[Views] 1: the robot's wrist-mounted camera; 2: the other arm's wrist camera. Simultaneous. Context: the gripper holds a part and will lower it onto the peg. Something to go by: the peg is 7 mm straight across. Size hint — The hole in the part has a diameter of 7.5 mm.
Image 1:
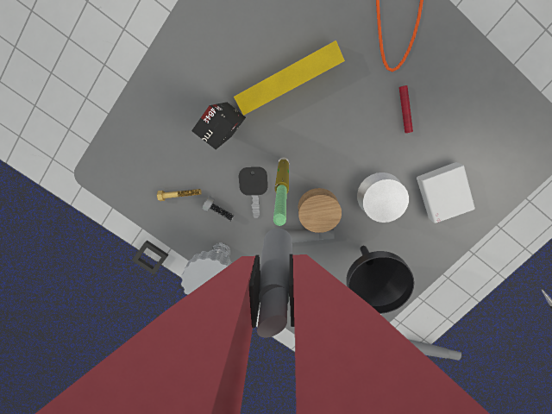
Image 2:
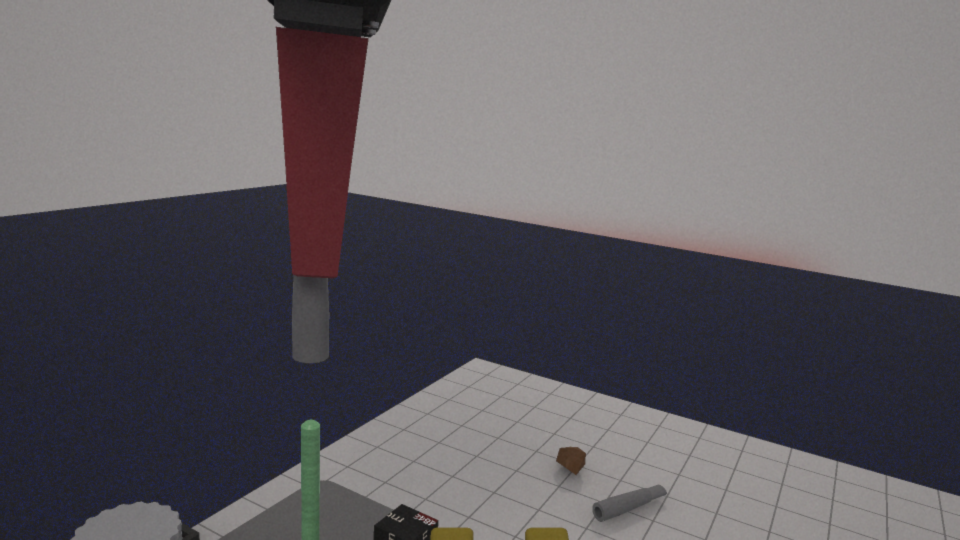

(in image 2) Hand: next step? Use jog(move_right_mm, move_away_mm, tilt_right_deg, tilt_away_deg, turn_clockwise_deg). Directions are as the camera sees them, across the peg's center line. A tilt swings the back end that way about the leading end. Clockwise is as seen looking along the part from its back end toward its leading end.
jog(0.0, -0.1, 0, 0, 0)
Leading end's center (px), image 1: (278, 240)
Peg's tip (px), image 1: (279, 220)
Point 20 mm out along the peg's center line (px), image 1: (278, 235)
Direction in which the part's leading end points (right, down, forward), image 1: [0.03, -0.32, 0.95]
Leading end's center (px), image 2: (310, 356)
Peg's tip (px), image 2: (310, 422)
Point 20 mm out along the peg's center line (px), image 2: (310, 373)
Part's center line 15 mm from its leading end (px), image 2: (310, 318)
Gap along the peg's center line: 26.6 mm
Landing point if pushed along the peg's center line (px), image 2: (310, 422)
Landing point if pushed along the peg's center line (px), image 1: (279, 220)
